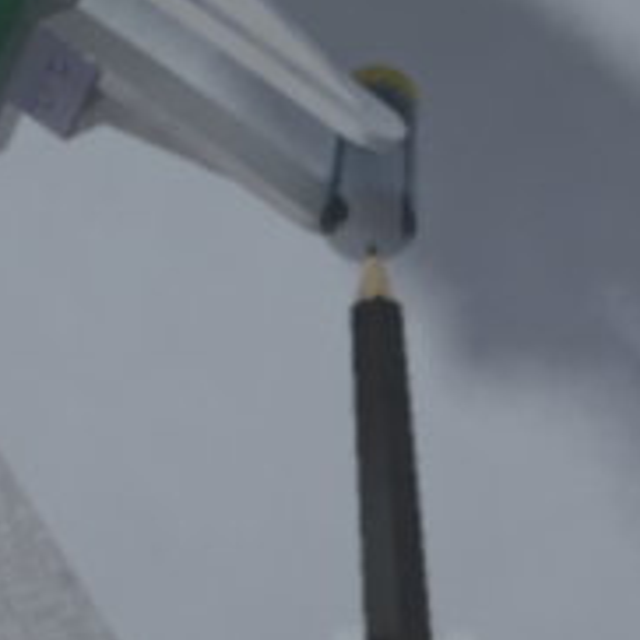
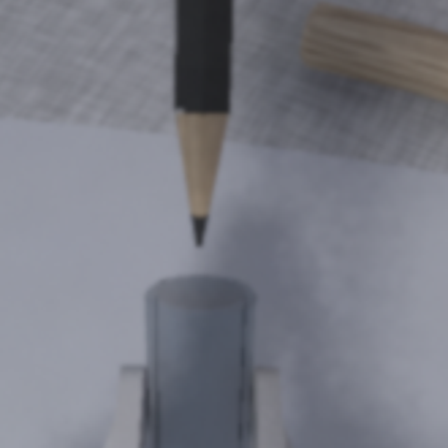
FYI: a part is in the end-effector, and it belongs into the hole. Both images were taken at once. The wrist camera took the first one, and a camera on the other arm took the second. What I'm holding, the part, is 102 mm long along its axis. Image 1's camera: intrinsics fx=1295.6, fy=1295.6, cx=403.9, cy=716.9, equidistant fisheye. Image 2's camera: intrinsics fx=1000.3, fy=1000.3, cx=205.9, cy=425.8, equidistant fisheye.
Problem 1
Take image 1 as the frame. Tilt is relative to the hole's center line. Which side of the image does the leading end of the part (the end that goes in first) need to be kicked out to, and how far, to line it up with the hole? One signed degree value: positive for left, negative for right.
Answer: -4°
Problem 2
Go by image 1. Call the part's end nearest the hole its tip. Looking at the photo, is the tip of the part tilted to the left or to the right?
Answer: To the left.
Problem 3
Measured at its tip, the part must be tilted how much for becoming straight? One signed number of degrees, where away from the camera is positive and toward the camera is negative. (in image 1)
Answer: +3°
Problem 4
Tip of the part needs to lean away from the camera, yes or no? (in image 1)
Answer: Yes
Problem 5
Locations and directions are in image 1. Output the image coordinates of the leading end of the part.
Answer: [371, 245]
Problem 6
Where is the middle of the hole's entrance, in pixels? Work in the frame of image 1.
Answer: [368, 225]
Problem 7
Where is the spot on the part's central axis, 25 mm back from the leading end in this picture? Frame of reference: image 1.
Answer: [377, 337]
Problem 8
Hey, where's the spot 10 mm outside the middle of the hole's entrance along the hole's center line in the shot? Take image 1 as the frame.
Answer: [366, 255]
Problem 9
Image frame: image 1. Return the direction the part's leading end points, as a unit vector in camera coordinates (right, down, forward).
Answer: [-0.05, -0.82, 0.58]
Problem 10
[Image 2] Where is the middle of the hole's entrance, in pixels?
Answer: [200, 292]
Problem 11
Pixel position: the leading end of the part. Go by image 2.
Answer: [198, 246]
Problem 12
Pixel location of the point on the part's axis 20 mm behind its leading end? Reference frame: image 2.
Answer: [202, 108]
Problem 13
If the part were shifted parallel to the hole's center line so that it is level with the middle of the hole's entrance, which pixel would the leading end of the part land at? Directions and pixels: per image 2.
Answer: [198, 290]
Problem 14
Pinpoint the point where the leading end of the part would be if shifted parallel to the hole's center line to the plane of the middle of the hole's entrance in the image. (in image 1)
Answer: [372, 225]
